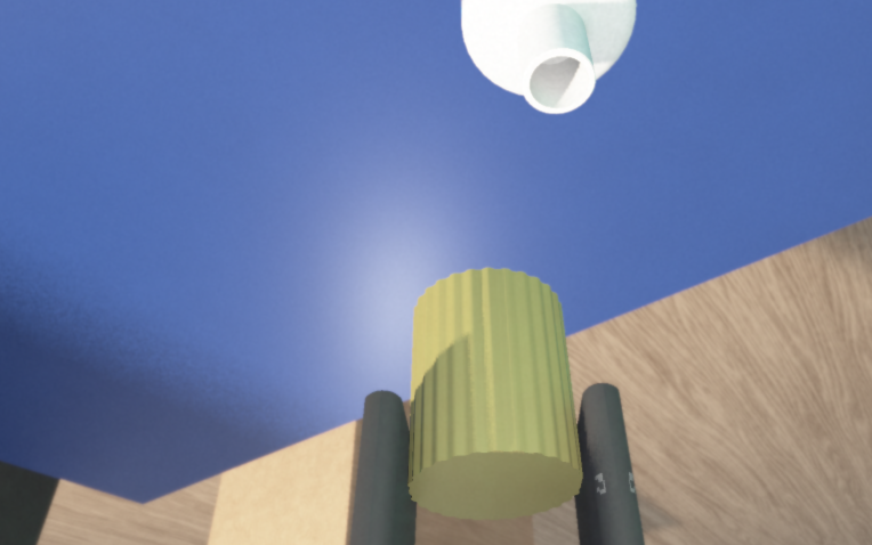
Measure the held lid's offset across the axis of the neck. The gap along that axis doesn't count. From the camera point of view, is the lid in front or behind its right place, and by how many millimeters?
Behind, 4.4 mm
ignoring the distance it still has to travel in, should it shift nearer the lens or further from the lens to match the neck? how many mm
nearer the lens, 4.4 mm
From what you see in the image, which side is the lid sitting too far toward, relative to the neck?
The left
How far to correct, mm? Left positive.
-13.1 mm
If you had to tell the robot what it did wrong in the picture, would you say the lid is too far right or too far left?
I'd say it's too far left.
